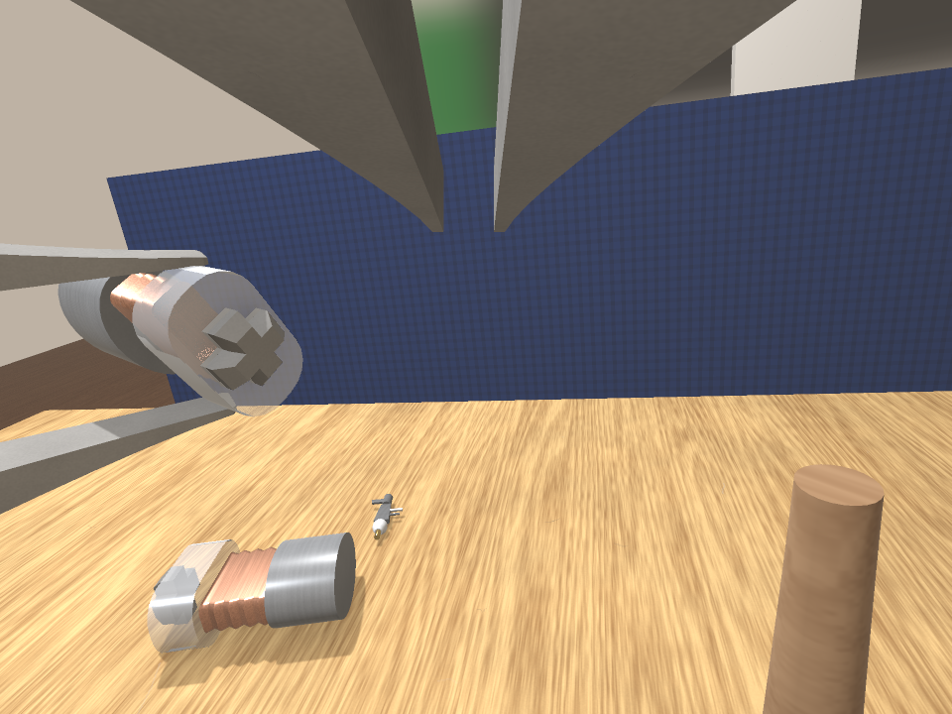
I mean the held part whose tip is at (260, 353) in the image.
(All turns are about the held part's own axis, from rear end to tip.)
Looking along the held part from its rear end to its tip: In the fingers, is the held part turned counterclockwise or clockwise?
Clockwise

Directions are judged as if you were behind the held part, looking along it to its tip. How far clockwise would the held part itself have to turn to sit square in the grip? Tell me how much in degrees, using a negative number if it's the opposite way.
-30

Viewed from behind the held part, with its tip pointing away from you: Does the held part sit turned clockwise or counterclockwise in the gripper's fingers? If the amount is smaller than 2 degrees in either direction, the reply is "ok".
Clockwise
